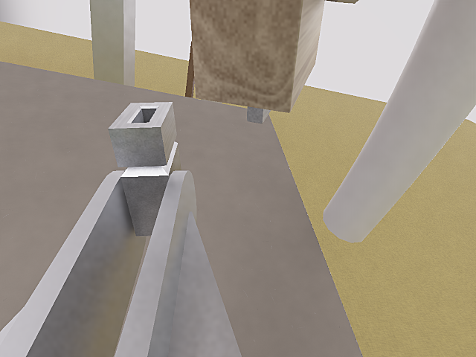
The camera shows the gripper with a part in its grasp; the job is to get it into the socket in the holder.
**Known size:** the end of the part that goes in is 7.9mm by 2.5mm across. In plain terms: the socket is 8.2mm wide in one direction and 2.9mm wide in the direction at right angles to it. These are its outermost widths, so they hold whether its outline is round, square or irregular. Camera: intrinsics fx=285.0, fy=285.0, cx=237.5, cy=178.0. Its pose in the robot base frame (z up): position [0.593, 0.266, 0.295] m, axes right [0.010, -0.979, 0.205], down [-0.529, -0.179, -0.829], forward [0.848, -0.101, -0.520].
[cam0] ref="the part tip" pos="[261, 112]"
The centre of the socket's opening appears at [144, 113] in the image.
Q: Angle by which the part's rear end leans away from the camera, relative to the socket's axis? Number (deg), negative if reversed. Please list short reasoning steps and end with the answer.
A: If it were straight, the part would be seen about 72° from end-on
It's seen about 65° from end-on
Its rear end leans 72 - 65 = 7° towards the camera, so its tip points away from the camera
=> -7
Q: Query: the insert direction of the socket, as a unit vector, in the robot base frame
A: [-0.01, -0.21, -0.98]
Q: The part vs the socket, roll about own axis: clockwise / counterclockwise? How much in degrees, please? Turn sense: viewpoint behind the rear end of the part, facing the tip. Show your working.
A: Across its tip, its midline runs from [254, 111] to [268, 114]
Matched to the socket, that would run from [254, 113] to [269, 112]
So it's rolled about 24° clockwise
=> Clockwise, 24°
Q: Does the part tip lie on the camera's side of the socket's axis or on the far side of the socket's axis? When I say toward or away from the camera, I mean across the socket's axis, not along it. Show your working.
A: Tip at [261, 112], socket at [144, 113]
Gap along the axis ≈ 0.6 mm
Pushed straight in, it lands at [261, 116]
Its miss has a component of 8.7 px towards the camera
Scale that way ≈ 1.91 px/mm
Offset = 8.7 / 1.91 = 4.6 mm
=> Camera's side
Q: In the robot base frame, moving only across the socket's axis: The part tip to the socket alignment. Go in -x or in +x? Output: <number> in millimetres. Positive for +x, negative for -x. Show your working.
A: Move right ≈ -19.9 mm, along [0.14, -0.97, 0.21]
Move away from the camera ≈ 4.5 mm, along [0.99, 0.14, -0.04]
x: -19.9 × 0.14 + 4.5 × 0.99 = 1.7 mm
=> 1.7
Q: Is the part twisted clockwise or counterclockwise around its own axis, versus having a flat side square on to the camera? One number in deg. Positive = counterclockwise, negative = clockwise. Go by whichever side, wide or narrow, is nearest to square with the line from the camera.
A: -15
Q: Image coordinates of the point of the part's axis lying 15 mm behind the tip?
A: [267, 9]
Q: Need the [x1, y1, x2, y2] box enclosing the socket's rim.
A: [129, 106, 156, 122]
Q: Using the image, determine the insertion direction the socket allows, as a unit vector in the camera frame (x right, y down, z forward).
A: [0.01, 0.85, 0.52]
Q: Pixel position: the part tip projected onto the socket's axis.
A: [143, 110]
